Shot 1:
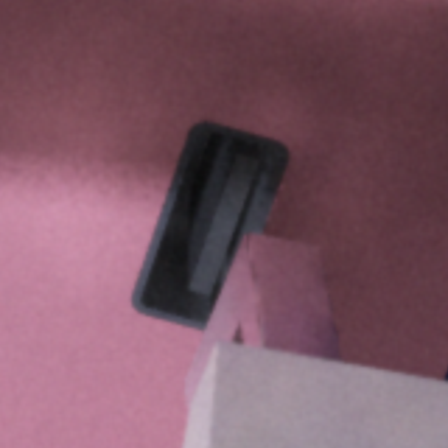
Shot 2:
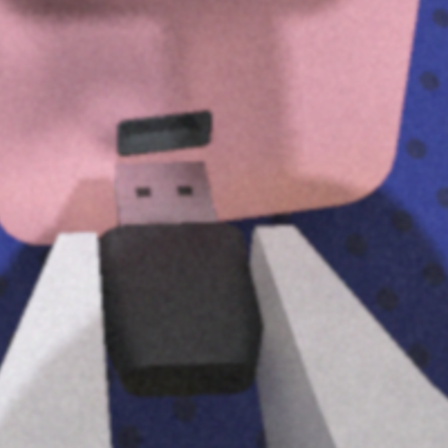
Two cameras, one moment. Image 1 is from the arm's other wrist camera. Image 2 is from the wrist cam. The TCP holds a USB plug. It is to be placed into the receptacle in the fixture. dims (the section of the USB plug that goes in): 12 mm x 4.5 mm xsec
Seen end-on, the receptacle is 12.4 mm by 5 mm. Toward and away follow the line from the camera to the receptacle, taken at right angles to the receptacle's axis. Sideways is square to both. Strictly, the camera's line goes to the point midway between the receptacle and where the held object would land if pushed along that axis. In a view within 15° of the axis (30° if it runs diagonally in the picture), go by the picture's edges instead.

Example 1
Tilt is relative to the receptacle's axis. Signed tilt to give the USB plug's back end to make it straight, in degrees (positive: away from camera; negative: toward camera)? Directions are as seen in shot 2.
-4°
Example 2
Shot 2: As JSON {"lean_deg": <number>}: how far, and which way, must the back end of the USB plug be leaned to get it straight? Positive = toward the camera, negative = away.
{"lean_deg": 4}
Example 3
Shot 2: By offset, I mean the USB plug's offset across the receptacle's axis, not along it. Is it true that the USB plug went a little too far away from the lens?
Yes
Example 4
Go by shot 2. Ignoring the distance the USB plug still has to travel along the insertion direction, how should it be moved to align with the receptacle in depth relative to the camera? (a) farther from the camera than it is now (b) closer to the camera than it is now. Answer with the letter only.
b
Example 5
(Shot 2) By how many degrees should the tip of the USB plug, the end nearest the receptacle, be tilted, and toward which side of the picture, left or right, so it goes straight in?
11° to the left
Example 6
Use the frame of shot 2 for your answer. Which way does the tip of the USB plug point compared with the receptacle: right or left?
Right
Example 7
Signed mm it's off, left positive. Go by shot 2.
3 mm
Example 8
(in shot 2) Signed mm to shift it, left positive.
-3 mm
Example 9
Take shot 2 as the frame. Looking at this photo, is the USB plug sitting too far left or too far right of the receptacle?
It's sitting too far left.
